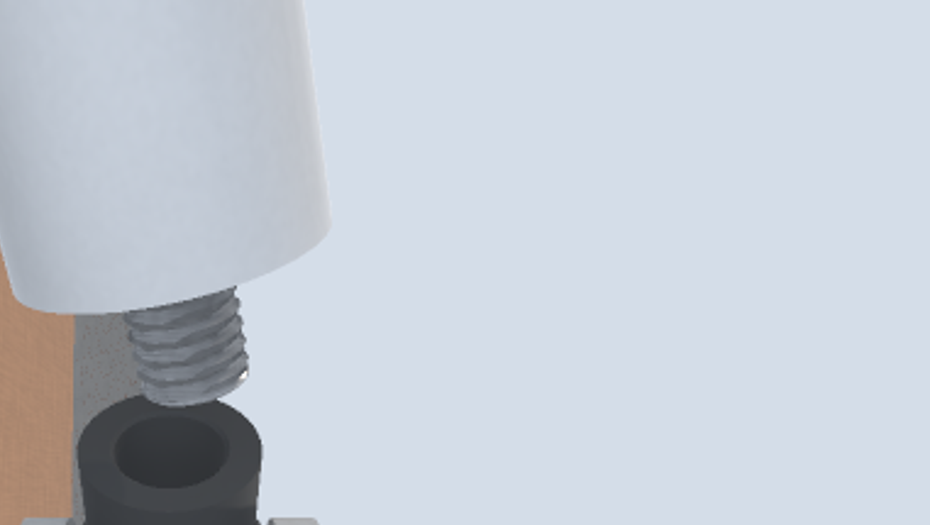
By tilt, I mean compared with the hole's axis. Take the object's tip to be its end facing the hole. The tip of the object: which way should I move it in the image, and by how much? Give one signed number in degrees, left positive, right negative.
11°
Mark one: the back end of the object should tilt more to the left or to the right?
right
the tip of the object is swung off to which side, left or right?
right
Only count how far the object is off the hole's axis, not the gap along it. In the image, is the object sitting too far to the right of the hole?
Yes
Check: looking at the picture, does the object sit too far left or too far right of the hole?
Too far right
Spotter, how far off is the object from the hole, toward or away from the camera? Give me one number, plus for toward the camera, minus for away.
-2.0 mm
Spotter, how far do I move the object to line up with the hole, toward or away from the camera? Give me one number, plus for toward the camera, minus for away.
+2.0 mm
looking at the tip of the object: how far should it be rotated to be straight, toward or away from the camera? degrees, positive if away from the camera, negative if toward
+11°
